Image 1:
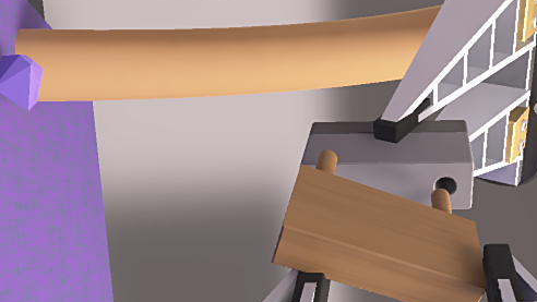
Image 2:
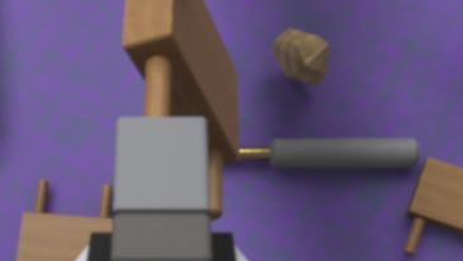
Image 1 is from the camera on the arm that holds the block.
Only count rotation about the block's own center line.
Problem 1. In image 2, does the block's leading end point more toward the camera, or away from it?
Toward

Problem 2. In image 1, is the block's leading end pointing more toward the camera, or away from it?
Away

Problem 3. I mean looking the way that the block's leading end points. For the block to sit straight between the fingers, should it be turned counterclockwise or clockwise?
Counterclockwise

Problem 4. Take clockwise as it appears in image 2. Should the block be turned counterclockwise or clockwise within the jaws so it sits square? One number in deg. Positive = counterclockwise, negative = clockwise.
-22
